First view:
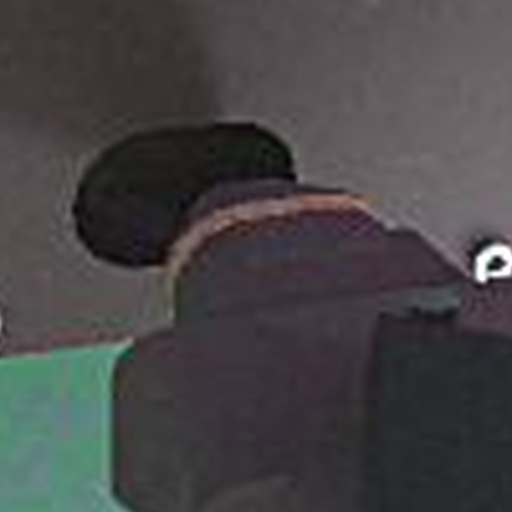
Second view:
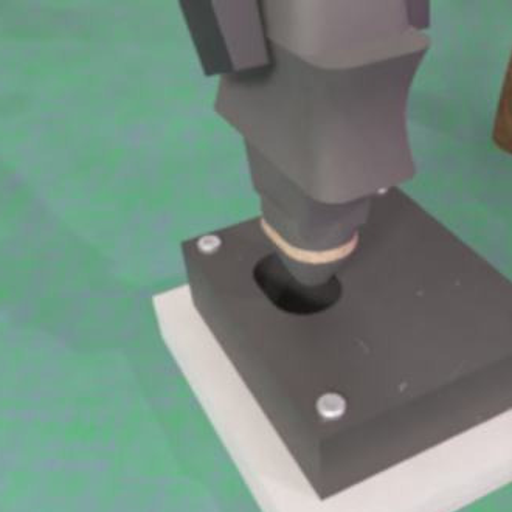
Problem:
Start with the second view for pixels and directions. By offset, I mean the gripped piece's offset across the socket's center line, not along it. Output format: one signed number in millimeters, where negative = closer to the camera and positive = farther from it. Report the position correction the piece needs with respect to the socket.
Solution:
3.4
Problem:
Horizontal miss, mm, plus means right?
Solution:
2.7 mm
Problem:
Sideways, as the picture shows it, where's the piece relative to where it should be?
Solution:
Too far right
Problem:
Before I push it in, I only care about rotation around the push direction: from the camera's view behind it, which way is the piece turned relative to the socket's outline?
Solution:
Counterclockwise
